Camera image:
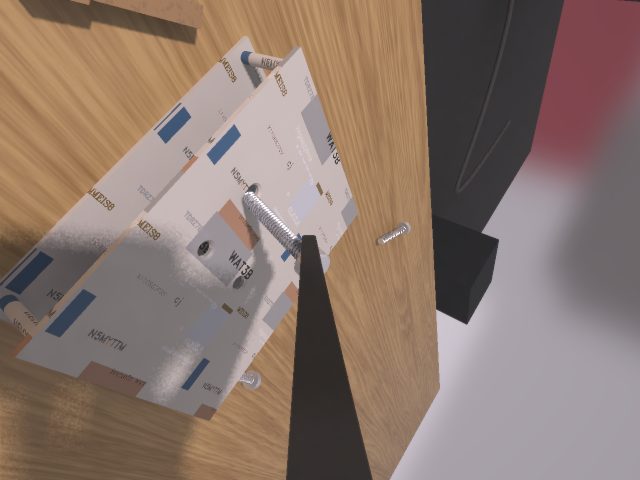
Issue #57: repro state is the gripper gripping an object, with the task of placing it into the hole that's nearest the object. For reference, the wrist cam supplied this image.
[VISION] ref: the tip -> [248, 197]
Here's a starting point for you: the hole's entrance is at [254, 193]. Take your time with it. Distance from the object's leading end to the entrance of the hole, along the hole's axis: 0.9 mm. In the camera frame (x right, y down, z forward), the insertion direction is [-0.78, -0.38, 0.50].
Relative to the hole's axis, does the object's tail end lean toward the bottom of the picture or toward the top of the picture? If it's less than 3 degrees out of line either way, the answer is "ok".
Down
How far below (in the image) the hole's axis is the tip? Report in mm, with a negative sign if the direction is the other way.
+2.5
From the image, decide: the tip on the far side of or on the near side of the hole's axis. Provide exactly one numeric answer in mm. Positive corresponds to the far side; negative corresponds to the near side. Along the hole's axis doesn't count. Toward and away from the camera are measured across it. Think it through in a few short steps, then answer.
Tip at [248, 197], hole at [254, 193]
Gap along the axis ≈ 0.9 mm
Pushed straight in, it lands at [246, 196]
Its miss has a component of 5.2 px to the near side
Scale that way ≈ 1.75 px/mm
Offset = 5.2 / 1.75 = 3.0 mm
Answer: -3.0
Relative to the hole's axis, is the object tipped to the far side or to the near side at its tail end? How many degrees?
Near side, 6 degrees
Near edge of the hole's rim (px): [249, 190]
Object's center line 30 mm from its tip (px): [292, 243]
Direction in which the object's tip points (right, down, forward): [-0.60, -0.58, 0.56]
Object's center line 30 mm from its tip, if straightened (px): [308, 226]
